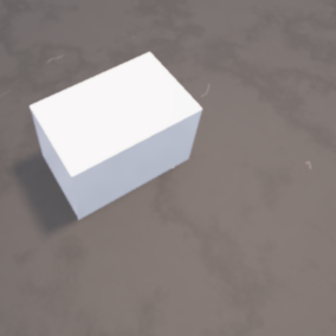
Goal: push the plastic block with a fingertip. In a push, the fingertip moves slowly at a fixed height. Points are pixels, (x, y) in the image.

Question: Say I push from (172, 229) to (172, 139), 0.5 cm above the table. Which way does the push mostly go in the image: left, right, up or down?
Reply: up

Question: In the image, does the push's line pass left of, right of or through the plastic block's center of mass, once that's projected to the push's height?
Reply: Right of it

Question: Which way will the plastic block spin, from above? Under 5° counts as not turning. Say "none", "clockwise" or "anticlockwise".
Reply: anticlockwise
